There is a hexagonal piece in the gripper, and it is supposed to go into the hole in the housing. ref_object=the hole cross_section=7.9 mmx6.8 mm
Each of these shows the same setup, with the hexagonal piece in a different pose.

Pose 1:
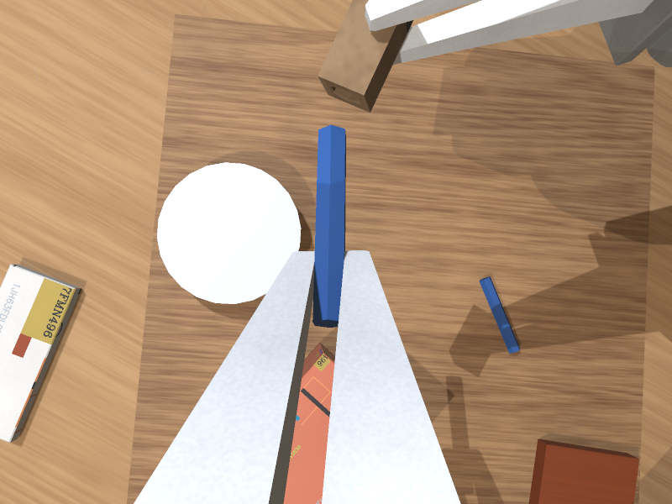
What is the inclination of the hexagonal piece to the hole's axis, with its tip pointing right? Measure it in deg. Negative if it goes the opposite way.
-20
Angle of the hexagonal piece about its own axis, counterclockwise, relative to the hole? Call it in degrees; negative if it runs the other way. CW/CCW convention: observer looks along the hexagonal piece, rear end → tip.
-1
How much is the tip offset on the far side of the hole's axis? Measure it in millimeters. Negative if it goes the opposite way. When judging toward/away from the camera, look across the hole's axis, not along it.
3.3
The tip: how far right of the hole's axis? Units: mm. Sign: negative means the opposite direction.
1.1
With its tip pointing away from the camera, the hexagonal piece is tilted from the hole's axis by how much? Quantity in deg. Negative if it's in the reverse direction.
27
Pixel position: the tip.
(332, 133)

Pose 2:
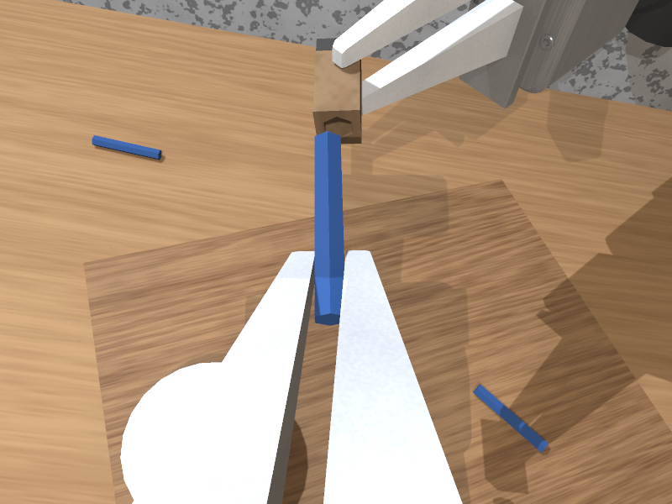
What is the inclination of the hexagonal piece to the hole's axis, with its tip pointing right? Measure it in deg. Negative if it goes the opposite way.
-2
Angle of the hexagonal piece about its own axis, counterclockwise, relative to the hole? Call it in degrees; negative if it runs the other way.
-5
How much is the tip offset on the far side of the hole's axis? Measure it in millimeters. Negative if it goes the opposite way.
-1.4
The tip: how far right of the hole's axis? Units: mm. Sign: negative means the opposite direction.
-2.5
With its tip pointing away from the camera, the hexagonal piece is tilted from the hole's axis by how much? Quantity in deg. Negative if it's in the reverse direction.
0
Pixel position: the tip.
(327, 141)

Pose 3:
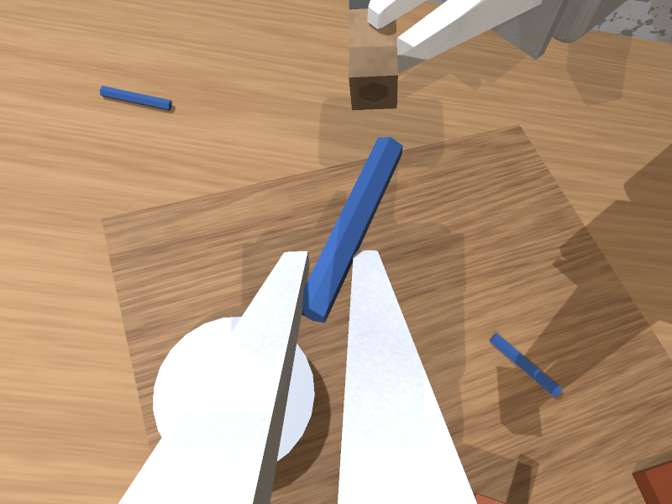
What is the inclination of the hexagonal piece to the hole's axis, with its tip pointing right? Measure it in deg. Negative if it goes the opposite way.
22
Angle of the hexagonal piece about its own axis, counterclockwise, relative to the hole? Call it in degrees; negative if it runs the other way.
-1
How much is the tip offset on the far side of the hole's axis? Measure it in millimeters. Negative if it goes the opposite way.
3.5
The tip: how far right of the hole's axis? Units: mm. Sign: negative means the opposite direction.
3.6
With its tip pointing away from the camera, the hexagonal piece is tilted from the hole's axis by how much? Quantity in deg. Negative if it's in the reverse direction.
7
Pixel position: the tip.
(389, 146)

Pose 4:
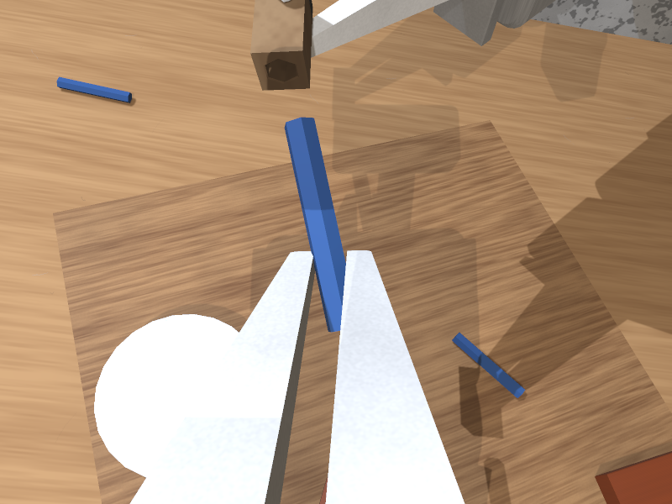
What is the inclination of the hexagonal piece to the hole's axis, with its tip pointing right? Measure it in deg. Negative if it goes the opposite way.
-15
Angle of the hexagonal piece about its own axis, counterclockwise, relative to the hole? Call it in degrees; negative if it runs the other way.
-13
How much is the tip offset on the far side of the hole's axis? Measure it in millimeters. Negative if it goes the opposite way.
0.6
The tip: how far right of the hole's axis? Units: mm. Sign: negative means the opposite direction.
4.6
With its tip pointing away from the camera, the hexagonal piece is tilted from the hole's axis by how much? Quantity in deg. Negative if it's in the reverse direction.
-16
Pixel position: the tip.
(299, 122)

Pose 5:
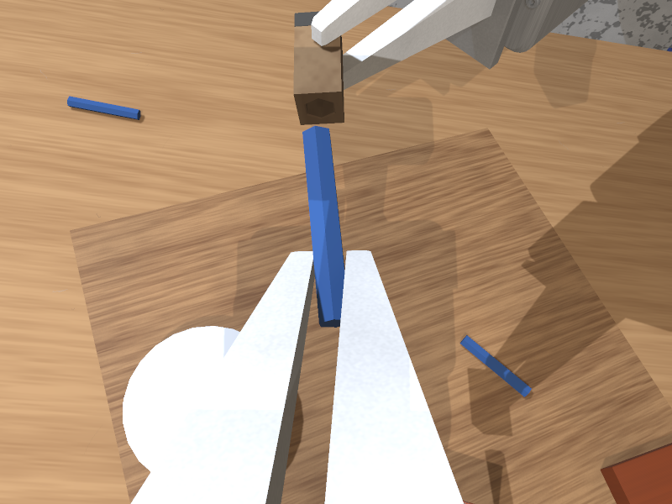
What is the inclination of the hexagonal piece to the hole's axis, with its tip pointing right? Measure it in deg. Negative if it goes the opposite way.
-5
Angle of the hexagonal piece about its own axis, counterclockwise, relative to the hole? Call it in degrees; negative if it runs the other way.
0
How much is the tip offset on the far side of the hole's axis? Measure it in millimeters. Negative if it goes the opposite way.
-2.1
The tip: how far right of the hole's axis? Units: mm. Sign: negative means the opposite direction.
-0.9
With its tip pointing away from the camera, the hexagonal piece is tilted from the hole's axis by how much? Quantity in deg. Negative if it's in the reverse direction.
0
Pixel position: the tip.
(316, 134)

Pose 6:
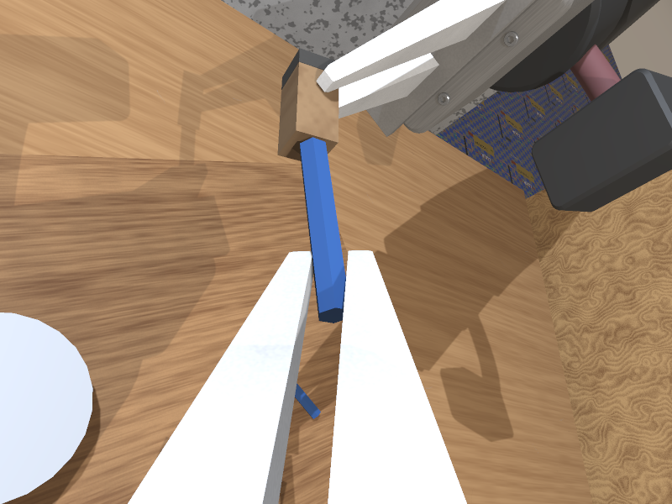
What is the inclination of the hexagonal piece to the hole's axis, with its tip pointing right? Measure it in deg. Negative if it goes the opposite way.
-7
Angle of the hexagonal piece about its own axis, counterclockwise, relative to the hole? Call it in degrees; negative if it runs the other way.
23
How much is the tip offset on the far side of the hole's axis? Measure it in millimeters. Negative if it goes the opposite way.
-3.2
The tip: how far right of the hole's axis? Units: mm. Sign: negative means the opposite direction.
1.3
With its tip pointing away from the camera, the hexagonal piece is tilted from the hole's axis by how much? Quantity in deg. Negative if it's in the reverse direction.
11
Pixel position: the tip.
(312, 147)

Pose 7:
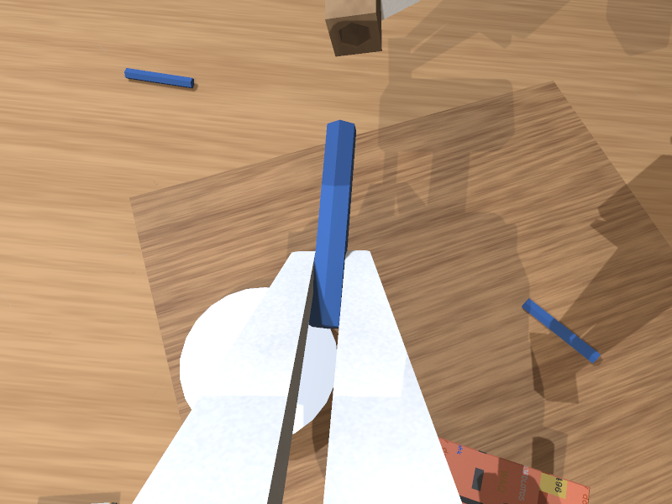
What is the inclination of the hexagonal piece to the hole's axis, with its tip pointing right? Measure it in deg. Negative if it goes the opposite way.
4
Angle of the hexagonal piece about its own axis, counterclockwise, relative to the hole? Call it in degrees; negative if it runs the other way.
-2
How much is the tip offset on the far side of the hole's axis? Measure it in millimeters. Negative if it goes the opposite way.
6.6
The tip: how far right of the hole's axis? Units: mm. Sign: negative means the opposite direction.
-2.9
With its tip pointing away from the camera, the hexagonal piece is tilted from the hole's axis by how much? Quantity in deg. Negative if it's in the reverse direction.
-4
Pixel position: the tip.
(341, 127)

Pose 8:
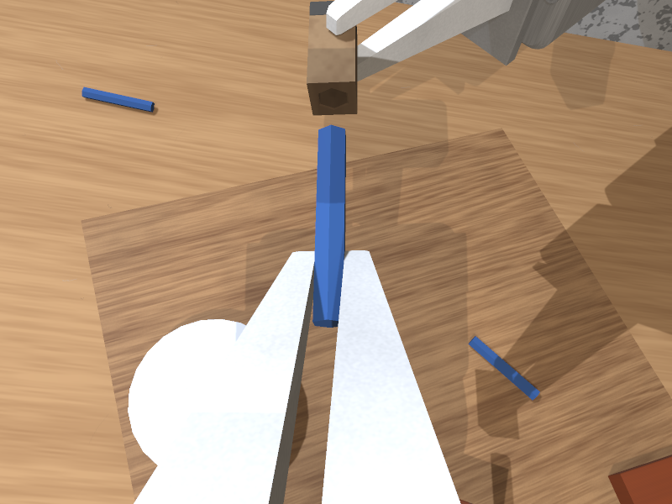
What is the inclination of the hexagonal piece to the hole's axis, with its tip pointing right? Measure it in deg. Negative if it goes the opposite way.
0
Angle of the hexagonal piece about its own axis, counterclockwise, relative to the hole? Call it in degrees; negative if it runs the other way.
0
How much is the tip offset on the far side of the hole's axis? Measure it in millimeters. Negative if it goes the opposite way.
0.0
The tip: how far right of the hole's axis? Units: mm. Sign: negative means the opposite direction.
0.0
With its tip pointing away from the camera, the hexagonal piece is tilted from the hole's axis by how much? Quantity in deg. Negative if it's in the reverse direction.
0
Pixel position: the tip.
(332, 133)
